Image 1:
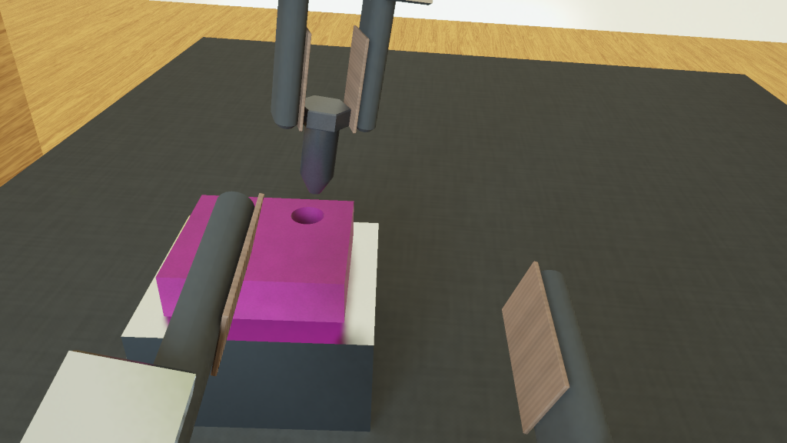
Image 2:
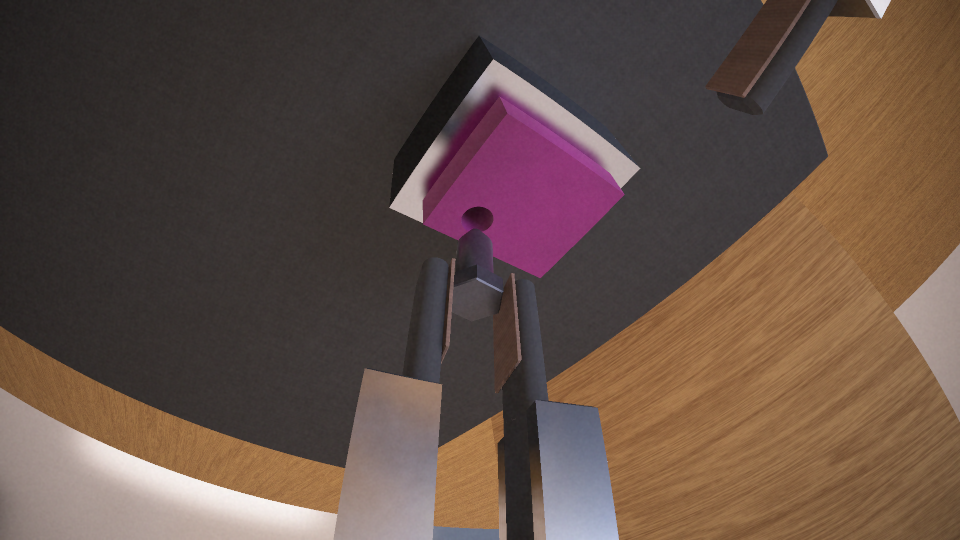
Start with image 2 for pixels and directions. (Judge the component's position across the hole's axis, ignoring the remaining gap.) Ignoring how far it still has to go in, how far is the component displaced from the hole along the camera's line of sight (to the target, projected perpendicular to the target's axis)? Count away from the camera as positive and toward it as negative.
-3 mm

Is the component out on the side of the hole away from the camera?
No

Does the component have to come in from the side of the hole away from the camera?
No

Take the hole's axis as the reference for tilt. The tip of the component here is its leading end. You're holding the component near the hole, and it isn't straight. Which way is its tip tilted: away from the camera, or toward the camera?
away

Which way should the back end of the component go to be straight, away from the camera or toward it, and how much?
Away from the camera, 3 degrees.

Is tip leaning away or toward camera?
away

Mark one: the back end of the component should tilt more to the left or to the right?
right

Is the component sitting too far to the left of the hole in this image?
Yes

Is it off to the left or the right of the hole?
left

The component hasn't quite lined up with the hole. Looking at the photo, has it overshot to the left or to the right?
It has overshot to the left.
